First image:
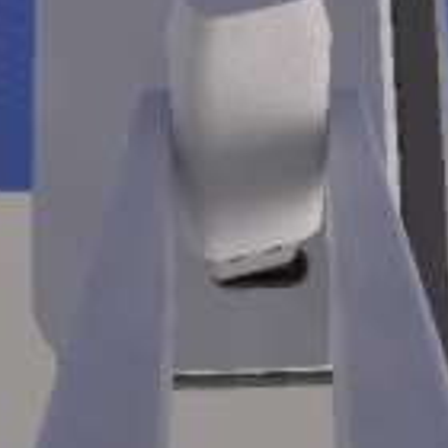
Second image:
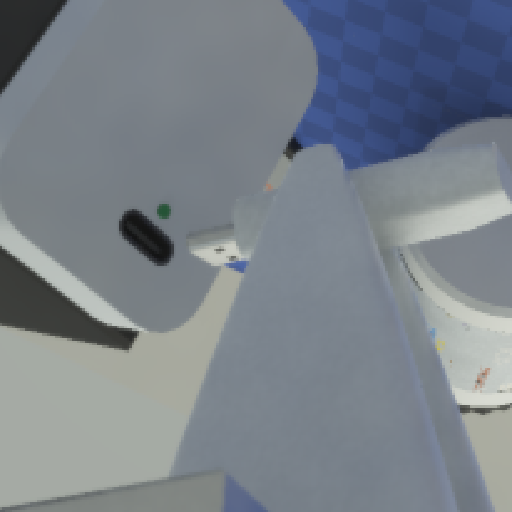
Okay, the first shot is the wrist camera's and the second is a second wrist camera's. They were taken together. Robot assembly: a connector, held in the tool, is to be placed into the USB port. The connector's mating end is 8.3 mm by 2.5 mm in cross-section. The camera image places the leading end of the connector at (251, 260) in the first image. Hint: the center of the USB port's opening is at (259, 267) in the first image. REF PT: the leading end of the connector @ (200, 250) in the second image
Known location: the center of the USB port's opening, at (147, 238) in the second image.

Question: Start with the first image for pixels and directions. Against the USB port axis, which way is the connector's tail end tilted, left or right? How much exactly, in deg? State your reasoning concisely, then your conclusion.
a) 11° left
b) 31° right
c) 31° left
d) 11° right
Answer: Tip at (251, 260)
30 mm back along its center line: (248, 51)
If it were straight, that would be at (164, 225)
The difference has a component of 71.2 px right
At about 12.89 px/mm, that's 71.2 / 12.89 = 5.5 mm
Its tail end leans asin(5.5 / 30) = 11° that way, so its tip points left
So: d
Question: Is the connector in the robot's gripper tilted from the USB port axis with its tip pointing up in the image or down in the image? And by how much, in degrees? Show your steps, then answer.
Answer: Tip at (251, 260)
30 mm back along its center line: (248, 51)
If it were straight, that would be at (164, 225)
The difference has a component of 179.1 px up in the image
At about 13.16 px/mm, that's 179.1 / 13.16 = 13.6 mm
Its tail end leans asin(13.6 / 30) = 27° that way, so its tip points down in the image
So: 27° down
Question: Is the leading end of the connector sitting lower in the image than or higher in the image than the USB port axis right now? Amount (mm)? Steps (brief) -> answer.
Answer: Tip at (251, 260), USB port at (259, 267)
Gap along the axis ≈ 9.5 mm
Pushed straight in, it lands at (272, 269)
Its miss has a component of 2.4 px down in the image
Scale that way ≈ 10.45 px/mm
Offset = 2.4 / 10.45 = 0.2 mm
So: 0.2 mm lower
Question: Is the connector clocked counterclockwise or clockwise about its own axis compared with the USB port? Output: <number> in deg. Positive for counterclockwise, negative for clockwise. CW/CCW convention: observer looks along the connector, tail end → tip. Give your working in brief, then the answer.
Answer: Across its tip, its midline runs from (208, 272) to (293, 249)
Matched to the USB port, that would run from (206, 260) to (296, 261)
So it's rolled about 18° counterclockwise
So: 18
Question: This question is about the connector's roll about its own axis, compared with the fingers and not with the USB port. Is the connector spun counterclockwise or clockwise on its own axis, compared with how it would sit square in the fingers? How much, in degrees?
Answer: 16° counterclockwise
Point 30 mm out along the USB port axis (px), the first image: (180, 235)
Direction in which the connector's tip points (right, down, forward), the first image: [0.00, 0.68, 0.74]
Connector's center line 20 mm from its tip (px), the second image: (354, 213)
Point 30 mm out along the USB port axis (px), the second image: (318, 254)
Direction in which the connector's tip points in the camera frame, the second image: [-0.93, 0.25, 0.26]
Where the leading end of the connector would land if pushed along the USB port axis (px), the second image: (152, 245)
